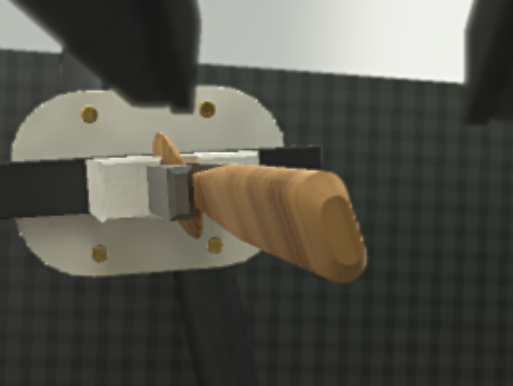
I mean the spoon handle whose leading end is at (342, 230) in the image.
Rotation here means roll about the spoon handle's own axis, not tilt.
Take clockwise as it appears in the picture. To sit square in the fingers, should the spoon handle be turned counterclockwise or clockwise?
clockwise

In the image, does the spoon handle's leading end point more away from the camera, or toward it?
toward

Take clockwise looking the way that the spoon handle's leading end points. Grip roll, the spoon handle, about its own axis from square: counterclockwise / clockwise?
clockwise
